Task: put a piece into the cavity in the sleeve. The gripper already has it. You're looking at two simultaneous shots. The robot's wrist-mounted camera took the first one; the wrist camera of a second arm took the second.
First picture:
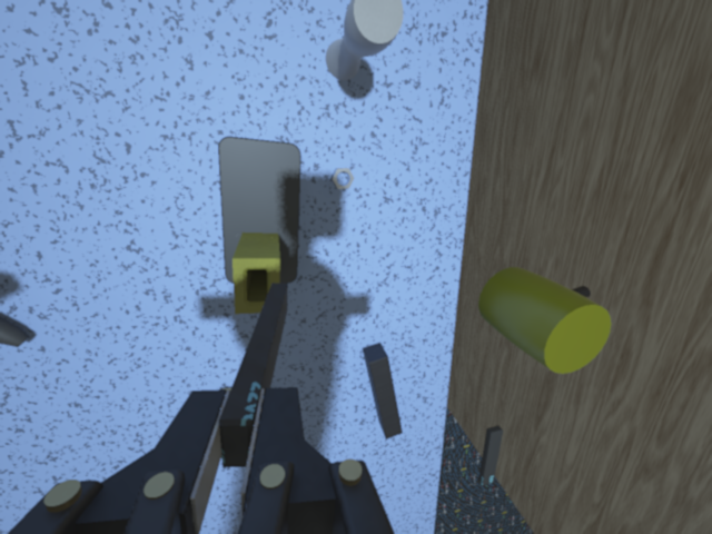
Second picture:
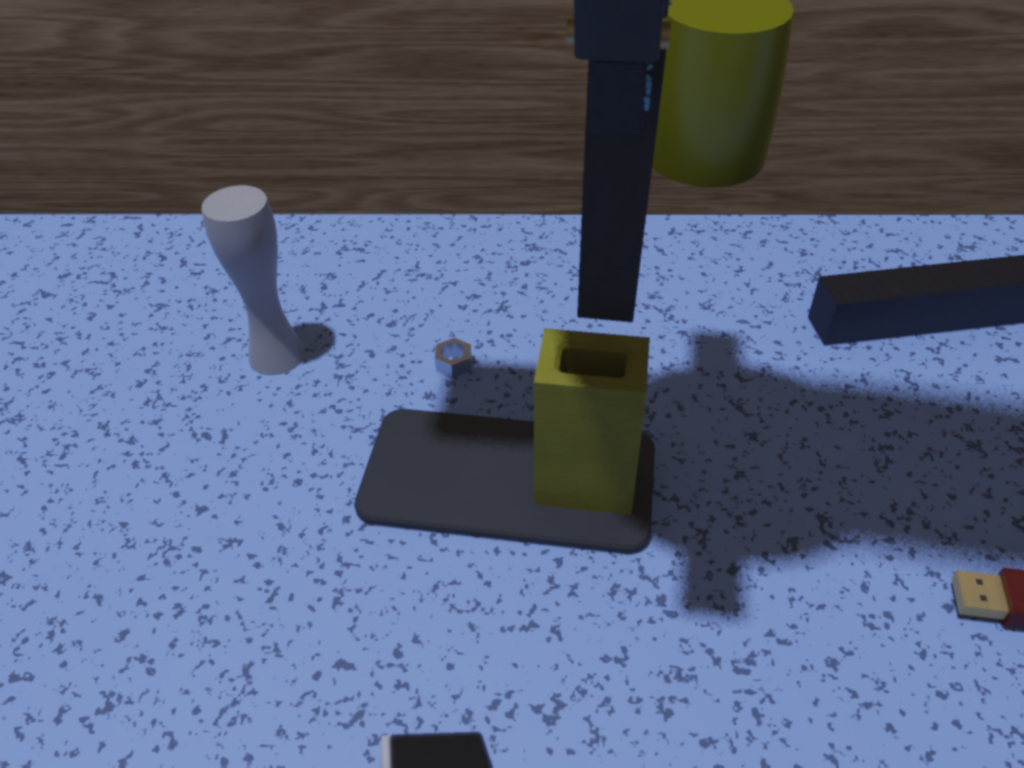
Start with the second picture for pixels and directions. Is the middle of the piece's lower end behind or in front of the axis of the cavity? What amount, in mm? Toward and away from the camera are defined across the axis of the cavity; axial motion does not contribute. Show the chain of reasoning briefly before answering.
The second picture: leading end at (605, 312), cavity at (593, 359)
The first picture: leading end at (280, 296), cavity at (257, 286)
Let g be the gap along the axis, d the offset away from the second picture's camera, and s the offset to the right in the second picture
s ≈ 2.6 mm
In the second picture it looks 13.3 mm out along the axis: 0.73 g + 0.69 d = 13.3
In the first picture it looks 11.3 mm across the axis (right is positive): 0.99 d + 0.15 s = 11.3
Solving: g = 7.8 mm, d = 11.0 mm
So: behind, 11.0 mm

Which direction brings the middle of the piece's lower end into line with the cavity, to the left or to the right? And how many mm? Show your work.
Leading end at (605, 312), cavity at (593, 359)
Gap along the axis ≈ 7.9 mm
Pushed straight in, it lands at (604, 333)
Its miss has a component of 9.2 px to the right
Scale that way ≈ 3.57 px/mm
Offset = 9.2 / 3.57 = 2.6 mm
So: left, 2.6 mm

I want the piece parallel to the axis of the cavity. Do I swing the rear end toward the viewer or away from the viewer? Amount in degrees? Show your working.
Leading end at (605, 312)
50 mm back along its center line: (617, 170)
If it were straight, that would be at (617, 152)
The difference has a component of 16.2 px toward the viewer
At about 2.23 px/mm, that's 16.2 / 2.23 = 7.3 mm
Its rear end leans asin(7.3 / 50) = 8° that way, so its leading end points away from the viewer
So: away, 8 degrees
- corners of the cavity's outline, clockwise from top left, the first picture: (245, 269), (267, 269), (267, 302), (246, 303)
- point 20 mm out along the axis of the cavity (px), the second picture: (596, 303)
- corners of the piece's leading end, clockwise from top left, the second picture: (581, 301), (632, 305), (631, 323), (578, 318)
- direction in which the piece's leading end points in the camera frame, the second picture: [0.03, 0.60, 0.80]
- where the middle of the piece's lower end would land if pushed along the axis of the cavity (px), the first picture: (279, 290)

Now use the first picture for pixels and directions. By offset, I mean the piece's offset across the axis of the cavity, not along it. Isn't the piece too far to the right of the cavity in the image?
Yes
